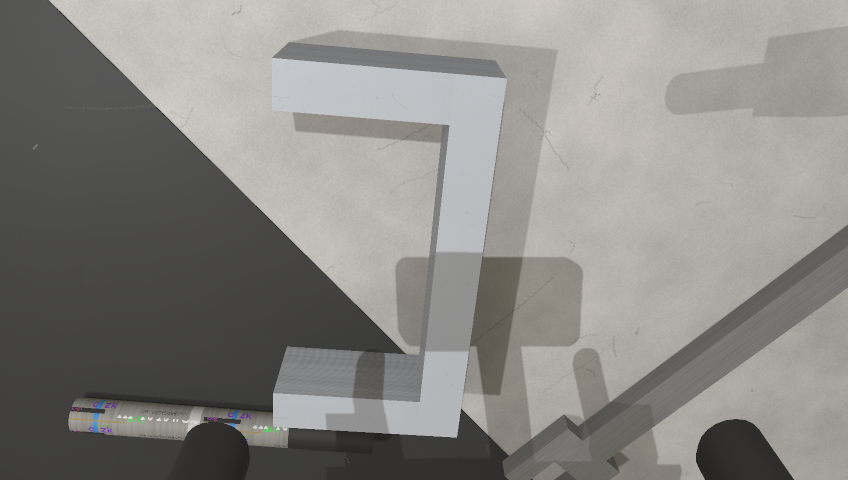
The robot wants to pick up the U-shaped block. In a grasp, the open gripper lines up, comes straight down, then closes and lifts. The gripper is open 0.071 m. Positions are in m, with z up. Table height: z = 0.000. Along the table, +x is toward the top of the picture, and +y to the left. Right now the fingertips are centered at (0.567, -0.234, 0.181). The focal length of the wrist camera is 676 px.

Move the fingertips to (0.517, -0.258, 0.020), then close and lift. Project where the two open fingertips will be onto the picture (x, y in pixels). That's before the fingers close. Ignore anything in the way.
(406, 266) and (580, 266)

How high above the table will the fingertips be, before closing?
0.020 m

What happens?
It's held firmly, and lifts cleanly.

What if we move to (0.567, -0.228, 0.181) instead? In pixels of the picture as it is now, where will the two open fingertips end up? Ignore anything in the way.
(210, 446) and (653, 443)
